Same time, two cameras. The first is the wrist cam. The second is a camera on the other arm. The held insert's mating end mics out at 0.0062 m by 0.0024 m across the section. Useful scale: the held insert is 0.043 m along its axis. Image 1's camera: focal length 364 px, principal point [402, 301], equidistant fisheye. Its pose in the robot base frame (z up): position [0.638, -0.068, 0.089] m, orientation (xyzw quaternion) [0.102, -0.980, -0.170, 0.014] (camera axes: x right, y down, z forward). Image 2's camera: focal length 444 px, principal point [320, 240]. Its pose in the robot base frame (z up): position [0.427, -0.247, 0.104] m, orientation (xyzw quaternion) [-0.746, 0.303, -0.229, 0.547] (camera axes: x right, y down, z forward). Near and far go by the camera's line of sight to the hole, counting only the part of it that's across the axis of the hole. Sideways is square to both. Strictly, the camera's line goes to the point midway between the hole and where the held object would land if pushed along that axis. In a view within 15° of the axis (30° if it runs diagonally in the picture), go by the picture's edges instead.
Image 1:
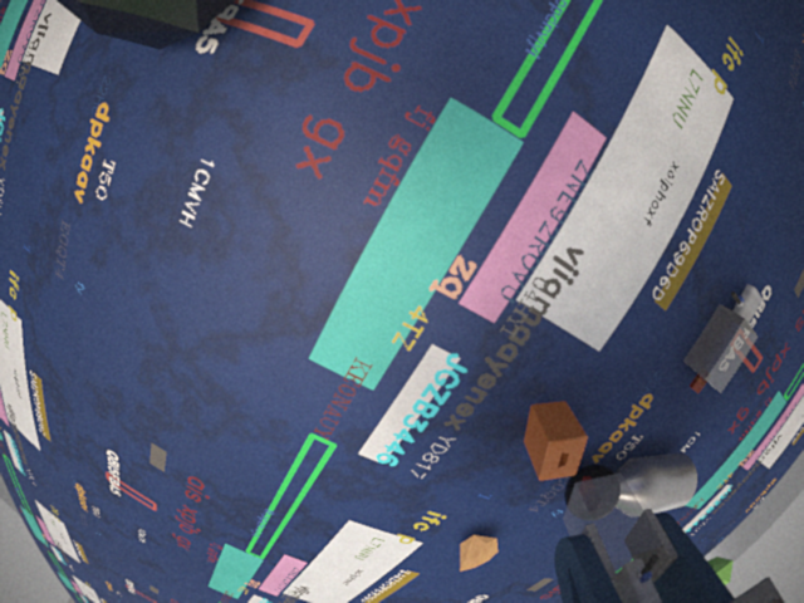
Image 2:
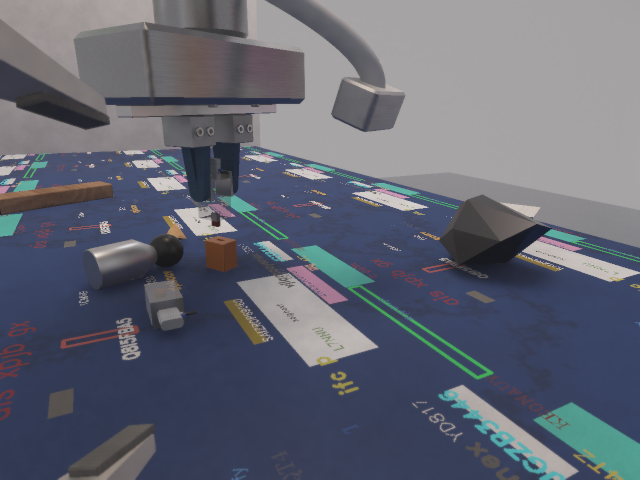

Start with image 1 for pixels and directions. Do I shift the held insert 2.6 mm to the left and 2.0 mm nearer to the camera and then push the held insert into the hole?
Yes. It's already straight, so go ahead.
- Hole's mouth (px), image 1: [563, 460]
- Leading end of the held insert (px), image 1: [584, 483]
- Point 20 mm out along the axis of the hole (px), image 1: [587, 510]
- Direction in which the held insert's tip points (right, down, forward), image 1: [0.02, -0.32, 0.95]
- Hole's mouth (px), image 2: [220, 240]
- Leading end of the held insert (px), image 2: [215, 226]
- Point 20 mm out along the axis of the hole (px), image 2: [218, 210]
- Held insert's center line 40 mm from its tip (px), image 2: [212, 163]
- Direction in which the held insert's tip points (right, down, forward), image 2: [-0.03, 0.95, 0.30]
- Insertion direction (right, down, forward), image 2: [-0.01, 0.95, 0.30]
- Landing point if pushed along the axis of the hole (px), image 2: [216, 241]
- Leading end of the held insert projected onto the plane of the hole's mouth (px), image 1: [572, 459]
